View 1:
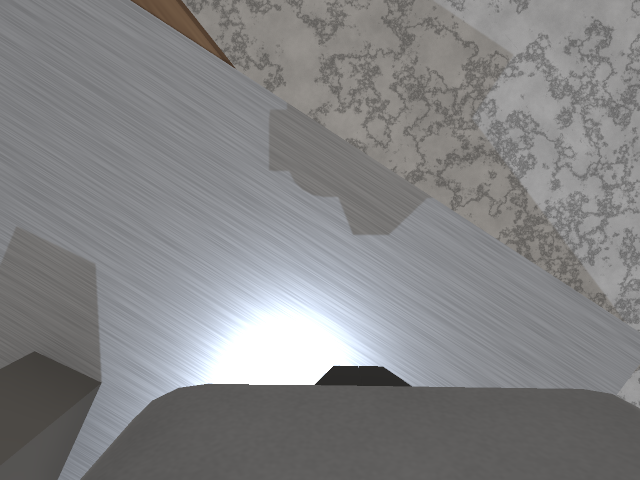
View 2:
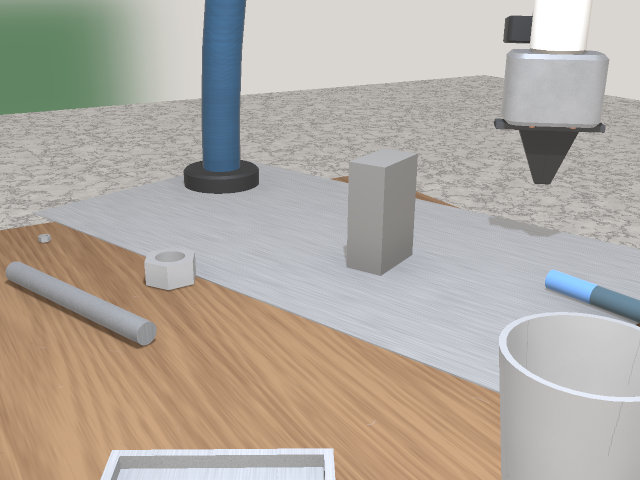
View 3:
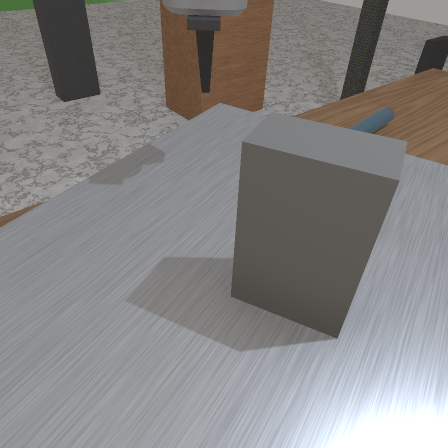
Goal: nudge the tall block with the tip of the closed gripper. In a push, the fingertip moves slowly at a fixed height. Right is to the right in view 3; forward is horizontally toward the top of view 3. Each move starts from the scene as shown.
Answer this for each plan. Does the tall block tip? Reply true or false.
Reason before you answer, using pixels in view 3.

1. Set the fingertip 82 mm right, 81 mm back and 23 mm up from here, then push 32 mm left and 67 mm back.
Center of mass: (305, 230)
Path: (352, 105) to (317, 167)
The push is 86 mm up, and the edge of the base is 17 mm past the center of mass.
Tipping takes table friction over about 0.2, and most tables have more.
Answer: true

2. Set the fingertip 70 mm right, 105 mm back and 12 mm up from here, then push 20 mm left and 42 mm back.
Center of mass: (305, 230)
Path: (336, 144) to (312, 189)
The push is 75 mm up, and the edge of the base is 17 mm past the center of mass.
Tipping takes table friction over about 0.2, and most tables have more.
Answer: true
